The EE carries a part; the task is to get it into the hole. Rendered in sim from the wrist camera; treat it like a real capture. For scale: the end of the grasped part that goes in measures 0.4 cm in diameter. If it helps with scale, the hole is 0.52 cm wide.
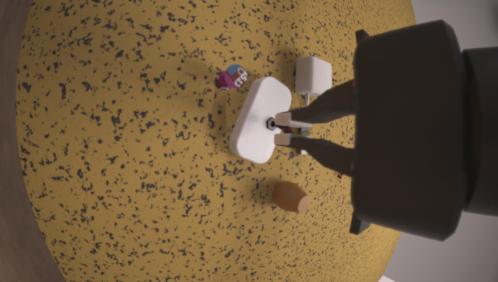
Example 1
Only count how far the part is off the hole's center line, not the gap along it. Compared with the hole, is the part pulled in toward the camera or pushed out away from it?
Pulled in
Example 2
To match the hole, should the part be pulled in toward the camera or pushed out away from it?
Pushed out
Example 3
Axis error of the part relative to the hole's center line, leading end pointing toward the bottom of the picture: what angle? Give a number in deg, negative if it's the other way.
-11
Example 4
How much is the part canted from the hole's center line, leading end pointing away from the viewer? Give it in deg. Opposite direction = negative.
+10
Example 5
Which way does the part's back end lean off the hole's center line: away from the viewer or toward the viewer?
Toward
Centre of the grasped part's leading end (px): [275, 124]
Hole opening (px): [273, 124]
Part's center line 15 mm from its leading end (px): [285, 129]
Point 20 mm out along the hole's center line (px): [289, 125]
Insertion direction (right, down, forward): [-0.51, -0.13, 0.85]
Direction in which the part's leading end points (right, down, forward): [-0.33, -0.31, 0.89]
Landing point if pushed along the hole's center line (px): [270, 123]
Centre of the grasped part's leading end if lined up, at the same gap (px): [278, 124]
